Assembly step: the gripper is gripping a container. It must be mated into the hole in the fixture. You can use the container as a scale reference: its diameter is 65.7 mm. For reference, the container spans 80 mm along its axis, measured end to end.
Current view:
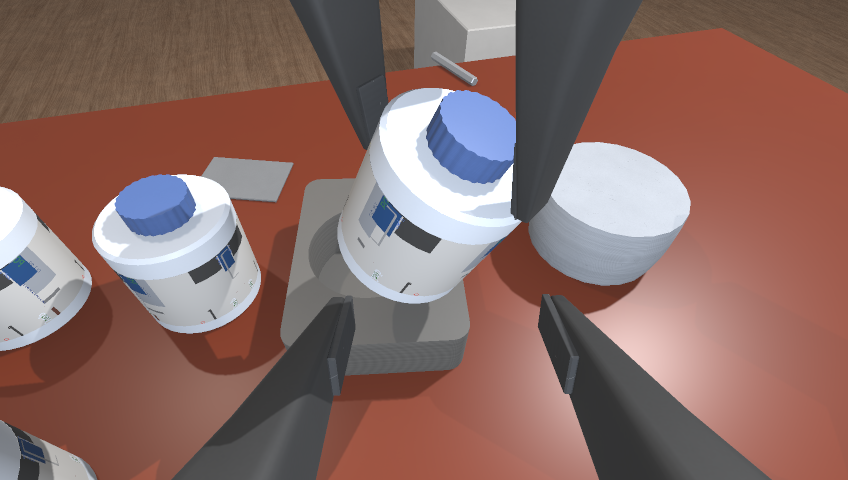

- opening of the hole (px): (369, 247)
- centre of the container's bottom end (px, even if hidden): (403, 242)
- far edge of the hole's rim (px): (368, 206)
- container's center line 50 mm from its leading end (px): (446, 179)
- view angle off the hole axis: 41°
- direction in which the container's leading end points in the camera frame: [-0.38, 0.51, 0.77]
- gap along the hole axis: 36.0 mm
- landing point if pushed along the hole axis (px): (403, 285)
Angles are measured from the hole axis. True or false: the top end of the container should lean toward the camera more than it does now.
False
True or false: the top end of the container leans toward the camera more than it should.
True
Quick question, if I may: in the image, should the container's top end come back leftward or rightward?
It should come back 19° leftward.
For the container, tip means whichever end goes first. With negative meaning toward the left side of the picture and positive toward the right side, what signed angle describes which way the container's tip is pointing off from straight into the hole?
-19°
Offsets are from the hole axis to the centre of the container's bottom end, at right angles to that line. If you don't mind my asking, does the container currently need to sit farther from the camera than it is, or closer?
farther
